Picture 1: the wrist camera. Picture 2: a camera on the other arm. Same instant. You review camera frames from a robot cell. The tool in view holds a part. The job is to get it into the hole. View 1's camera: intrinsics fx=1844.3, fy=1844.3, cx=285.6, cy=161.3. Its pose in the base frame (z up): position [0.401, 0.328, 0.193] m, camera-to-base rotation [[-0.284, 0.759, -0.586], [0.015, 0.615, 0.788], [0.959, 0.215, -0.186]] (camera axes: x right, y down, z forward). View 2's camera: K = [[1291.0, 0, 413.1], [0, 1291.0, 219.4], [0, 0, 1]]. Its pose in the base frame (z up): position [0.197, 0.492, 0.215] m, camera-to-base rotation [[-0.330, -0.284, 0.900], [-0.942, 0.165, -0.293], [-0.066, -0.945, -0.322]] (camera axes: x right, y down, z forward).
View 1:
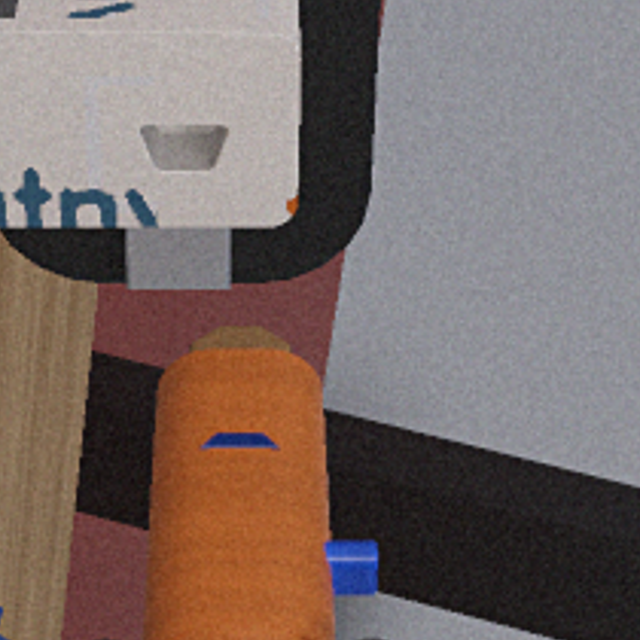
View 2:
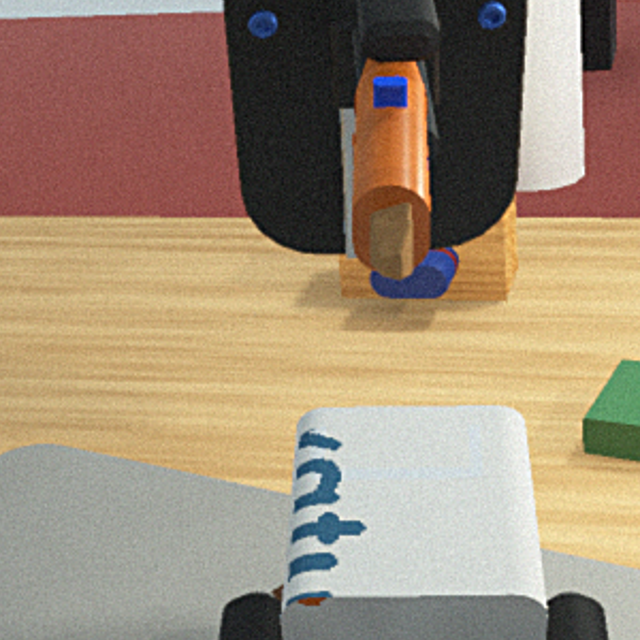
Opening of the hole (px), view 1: [183, 149]
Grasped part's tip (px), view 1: [240, 338]
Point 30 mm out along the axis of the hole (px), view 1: [173, 356]
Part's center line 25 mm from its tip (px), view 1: [239, 567]
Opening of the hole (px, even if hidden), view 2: [393, 486]
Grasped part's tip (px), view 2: [391, 267]
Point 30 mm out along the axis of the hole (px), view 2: [392, 289]
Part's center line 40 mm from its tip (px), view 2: [390, 86]
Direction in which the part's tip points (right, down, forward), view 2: [0.02, 0.58, -0.81]
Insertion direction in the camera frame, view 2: [0.01, 0.58, -0.81]
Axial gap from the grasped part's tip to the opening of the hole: 27.5 mm
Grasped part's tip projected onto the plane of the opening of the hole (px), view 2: [391, 447]
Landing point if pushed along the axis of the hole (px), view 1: [240, 150]
